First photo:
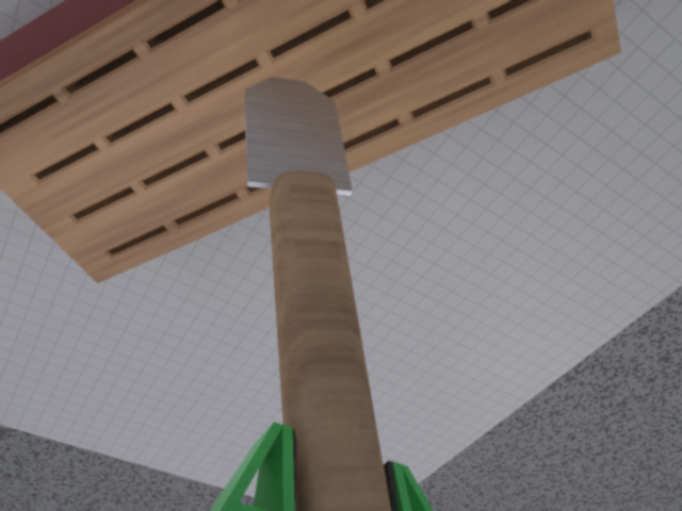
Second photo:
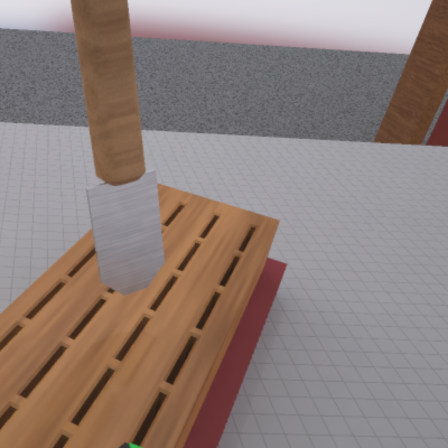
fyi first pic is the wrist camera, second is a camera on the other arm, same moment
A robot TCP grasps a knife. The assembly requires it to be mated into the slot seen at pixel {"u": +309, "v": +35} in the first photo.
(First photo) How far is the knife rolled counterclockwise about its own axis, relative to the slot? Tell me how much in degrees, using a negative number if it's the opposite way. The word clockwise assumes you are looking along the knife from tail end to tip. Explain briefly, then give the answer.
Across its tip, its midline runs from [271, 77] to [304, 82]
Matched to the slot, that would run from [274, 87] to [303, 72]
So it's rolled about 39° clockwise
Answer: -39

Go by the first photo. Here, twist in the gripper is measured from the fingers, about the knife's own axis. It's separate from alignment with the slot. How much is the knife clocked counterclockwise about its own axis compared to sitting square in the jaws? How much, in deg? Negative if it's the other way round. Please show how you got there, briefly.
Across its tip, its midline runs from [271, 77] to [304, 82]
Square in the fingers, that would run from [273, 73] to [303, 86]
So it's rolled about 17° counterclockwise
Answer: 17

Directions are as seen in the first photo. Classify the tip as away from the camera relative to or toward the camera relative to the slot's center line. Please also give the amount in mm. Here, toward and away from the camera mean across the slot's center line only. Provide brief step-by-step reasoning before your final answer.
The first photo: tip at [288, 80], slot at [309, 35]
The second photo: tip at [135, 291], slot at [133, 335]
Let g be the gap along the axis, d the offset away from the first photo's camera, and s the offset to the right in the first photo
s ≈ -4.5 mm
In the first photo it looks 12.0 mm out along the axis: 0.27 g + 0.96 d + 0.05 s = 12.0
In the second photo it looks 15.4 mm out along the axis: 0.74 g + 0.53 d - 0.42 s = 15.4
Solving: g = 11.4 mm, d = 9.5 mm
Answer: away, 9.5 mm

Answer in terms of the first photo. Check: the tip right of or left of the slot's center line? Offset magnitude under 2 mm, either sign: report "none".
left

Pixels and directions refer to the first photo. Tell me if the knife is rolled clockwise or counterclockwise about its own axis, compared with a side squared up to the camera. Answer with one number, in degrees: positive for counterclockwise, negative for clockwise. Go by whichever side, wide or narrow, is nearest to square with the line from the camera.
-16

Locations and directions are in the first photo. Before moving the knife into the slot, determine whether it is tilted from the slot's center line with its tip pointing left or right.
left

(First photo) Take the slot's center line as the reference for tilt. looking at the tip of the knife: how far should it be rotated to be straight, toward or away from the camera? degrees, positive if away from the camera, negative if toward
+14°

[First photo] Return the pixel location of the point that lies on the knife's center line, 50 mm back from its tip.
[304, 214]

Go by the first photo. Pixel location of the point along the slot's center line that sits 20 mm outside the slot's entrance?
[308, 58]

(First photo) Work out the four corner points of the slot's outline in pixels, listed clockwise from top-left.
[269, 51], [348, 10], [351, 18], [273, 59]

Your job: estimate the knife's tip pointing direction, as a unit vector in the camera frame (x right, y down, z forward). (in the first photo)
[-0.13, -0.79, 0.60]

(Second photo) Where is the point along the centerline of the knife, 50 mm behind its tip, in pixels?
[118, 155]

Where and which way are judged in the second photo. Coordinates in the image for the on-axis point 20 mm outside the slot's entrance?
[142, 291]

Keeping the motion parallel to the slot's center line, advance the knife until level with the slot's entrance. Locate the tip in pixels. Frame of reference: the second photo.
[130, 315]

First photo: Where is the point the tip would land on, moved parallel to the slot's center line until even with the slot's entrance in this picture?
[290, 66]

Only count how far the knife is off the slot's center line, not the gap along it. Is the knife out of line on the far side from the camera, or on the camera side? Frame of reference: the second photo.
On the far side from the camera, 10.3 mm.

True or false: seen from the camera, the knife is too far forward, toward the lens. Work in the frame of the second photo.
False
